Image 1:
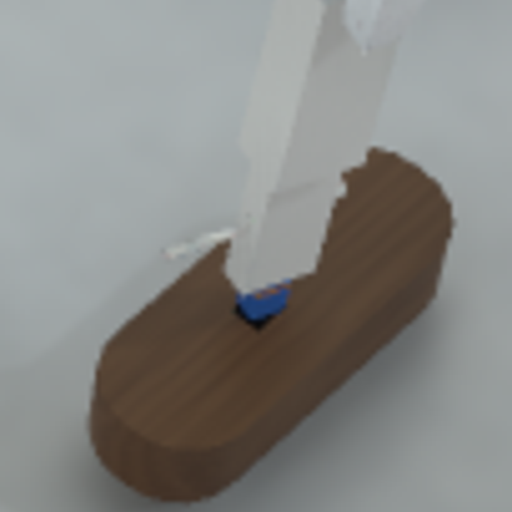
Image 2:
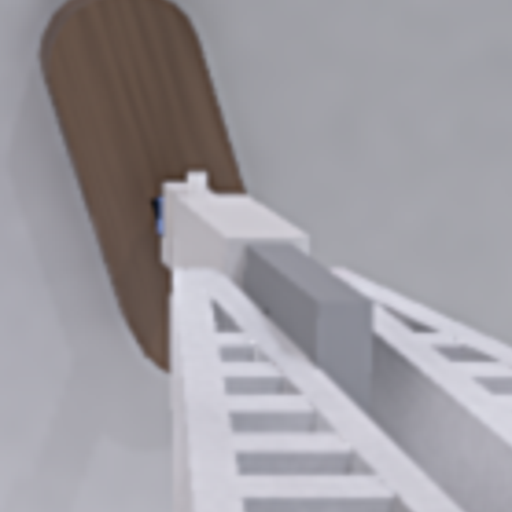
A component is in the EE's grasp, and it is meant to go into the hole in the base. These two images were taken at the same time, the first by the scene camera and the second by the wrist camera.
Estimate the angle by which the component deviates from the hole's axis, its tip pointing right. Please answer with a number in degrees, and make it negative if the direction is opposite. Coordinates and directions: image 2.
2

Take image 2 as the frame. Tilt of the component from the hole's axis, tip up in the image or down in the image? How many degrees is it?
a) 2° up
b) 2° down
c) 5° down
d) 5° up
c

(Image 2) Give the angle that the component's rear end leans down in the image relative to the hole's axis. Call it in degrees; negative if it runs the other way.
-5

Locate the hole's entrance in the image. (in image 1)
(259, 307)

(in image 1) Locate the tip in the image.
(259, 305)

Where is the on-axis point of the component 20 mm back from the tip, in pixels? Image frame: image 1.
(295, 172)

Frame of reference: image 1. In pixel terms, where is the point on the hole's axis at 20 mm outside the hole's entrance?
(284, 186)

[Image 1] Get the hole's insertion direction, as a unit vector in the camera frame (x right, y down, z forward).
[-0.02, 0.69, 0.73]

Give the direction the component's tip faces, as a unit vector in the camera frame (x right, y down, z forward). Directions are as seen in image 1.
[-0.08, 0.74, 0.67]

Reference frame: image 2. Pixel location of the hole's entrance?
(171, 213)

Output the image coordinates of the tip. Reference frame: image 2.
(171, 214)

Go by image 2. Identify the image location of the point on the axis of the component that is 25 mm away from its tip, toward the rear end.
(213, 251)

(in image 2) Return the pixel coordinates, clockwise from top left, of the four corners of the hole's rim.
(151, 200), (180, 190), (191, 226), (162, 236)

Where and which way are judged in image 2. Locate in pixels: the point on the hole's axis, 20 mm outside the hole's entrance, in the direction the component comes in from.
(210, 259)

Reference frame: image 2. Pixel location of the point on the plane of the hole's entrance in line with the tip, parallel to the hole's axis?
(171, 213)

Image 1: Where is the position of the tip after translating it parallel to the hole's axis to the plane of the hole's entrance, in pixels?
(259, 307)
